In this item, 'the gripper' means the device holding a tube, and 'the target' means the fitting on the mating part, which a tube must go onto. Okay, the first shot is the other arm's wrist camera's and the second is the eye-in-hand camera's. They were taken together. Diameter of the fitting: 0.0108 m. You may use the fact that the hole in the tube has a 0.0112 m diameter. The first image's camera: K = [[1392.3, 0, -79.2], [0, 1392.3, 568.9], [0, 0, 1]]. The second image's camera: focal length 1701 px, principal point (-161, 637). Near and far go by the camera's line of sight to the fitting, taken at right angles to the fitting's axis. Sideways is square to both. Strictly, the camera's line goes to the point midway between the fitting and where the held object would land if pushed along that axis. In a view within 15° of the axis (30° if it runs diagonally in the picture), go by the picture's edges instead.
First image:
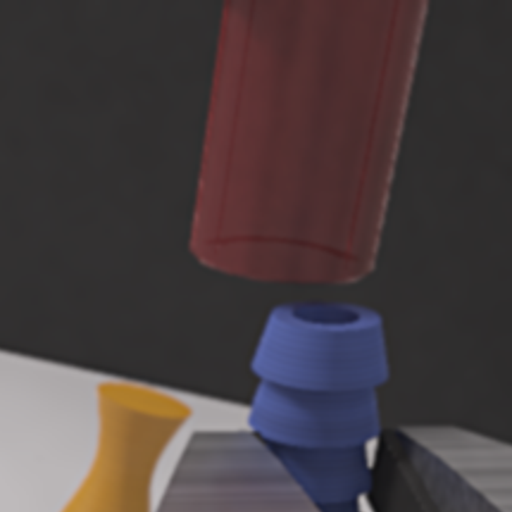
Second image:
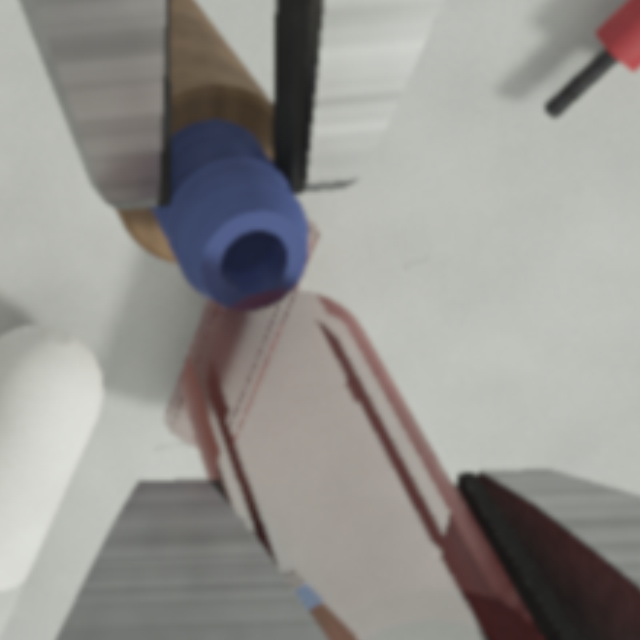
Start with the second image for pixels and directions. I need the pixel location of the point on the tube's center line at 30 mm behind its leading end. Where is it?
(356, 560)
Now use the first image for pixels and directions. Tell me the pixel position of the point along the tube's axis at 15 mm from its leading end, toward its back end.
(311, 75)
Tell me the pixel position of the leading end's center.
(280, 259)
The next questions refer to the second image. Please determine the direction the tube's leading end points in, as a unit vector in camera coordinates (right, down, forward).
[0.04, -0.53, 0.85]
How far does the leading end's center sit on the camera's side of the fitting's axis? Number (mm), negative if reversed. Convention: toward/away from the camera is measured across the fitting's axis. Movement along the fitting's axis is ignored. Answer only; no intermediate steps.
-8.8
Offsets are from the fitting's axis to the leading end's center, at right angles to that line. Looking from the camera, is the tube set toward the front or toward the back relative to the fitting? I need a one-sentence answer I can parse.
It is set toward the back.
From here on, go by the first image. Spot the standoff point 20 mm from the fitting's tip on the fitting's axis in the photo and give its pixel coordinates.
(357, 52)
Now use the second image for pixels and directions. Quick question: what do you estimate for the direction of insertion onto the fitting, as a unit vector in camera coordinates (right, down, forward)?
[-0.02, -0.56, 0.83]
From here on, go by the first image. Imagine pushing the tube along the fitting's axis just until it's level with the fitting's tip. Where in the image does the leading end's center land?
(277, 286)
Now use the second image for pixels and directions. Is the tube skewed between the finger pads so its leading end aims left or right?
Right
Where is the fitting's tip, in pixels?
(254, 262)
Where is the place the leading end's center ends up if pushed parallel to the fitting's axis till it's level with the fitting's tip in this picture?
(270, 365)
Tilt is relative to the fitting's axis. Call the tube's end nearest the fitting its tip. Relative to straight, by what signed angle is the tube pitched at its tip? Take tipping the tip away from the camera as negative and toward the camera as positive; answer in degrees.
-3.6°
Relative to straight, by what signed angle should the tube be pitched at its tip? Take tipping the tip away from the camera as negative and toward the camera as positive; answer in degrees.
+3.6°
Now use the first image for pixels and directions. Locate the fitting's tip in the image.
(326, 315)
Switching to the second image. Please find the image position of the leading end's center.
(276, 377)
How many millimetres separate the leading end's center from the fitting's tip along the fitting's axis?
2.4 mm
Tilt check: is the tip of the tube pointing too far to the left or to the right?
right
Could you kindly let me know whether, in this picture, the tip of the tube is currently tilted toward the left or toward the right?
The tip is tilted toward the right.
